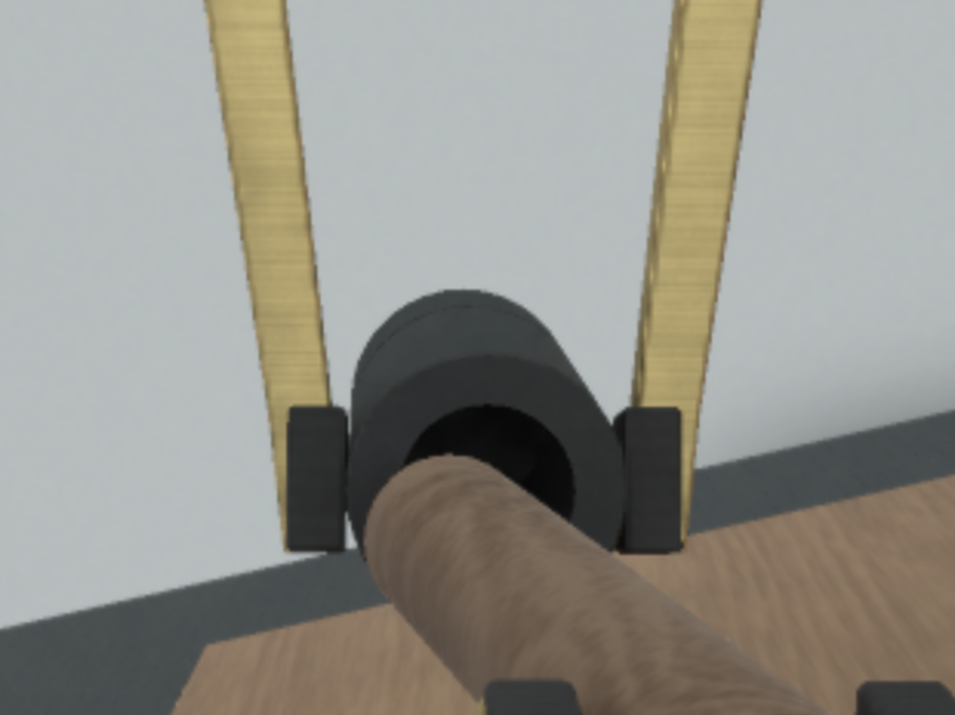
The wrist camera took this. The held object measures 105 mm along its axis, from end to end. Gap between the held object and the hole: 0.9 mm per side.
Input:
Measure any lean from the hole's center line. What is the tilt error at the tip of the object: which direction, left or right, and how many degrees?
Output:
Left, 11°
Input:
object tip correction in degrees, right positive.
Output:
11
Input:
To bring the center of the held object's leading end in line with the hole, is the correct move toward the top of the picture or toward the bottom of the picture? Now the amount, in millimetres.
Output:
Up, 3.2 mm
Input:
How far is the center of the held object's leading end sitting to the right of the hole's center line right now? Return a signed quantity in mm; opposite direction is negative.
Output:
-5.0
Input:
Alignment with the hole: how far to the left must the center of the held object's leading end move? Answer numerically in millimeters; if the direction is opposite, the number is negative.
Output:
-5.0
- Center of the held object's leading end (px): (446, 538)
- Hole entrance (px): (487, 491)
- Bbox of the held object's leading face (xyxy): [364, 455, 527, 620]
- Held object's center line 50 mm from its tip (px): (568, 650)
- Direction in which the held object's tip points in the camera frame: [-0.19, -0.12, 0.97]
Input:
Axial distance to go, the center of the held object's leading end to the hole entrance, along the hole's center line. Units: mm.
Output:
Can't tell exactly when looking along the axis: roughly 0 to 24 mm. A side view would settle it.
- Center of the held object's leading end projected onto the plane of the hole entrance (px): (443, 519)
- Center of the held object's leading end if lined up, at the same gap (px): (491, 509)
